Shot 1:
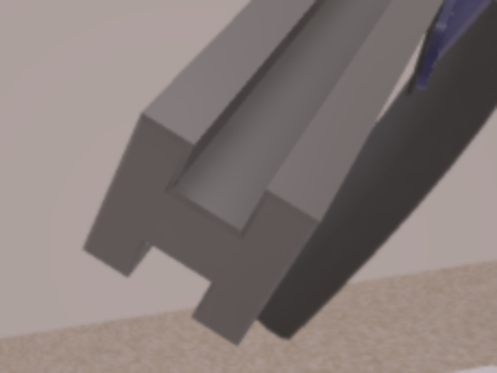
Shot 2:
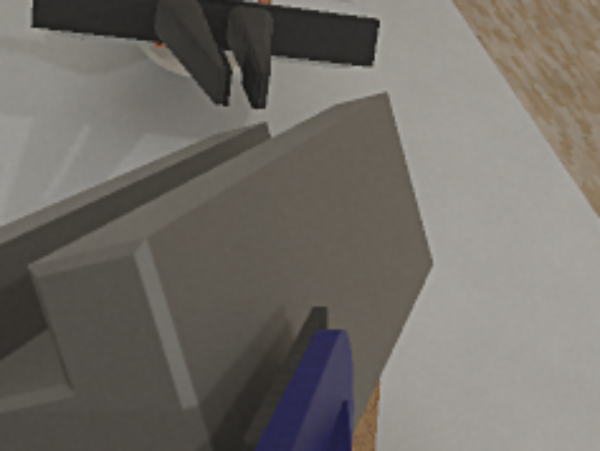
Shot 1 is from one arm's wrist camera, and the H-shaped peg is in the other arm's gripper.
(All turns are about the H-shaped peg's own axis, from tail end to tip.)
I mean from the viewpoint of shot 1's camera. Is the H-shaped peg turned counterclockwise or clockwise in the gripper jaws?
Clockwise

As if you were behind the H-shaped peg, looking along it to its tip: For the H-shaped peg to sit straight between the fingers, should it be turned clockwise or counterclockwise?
Clockwise

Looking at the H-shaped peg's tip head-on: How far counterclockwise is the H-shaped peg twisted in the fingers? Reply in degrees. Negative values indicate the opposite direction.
-14

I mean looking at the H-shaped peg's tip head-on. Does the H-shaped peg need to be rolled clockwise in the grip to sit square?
No
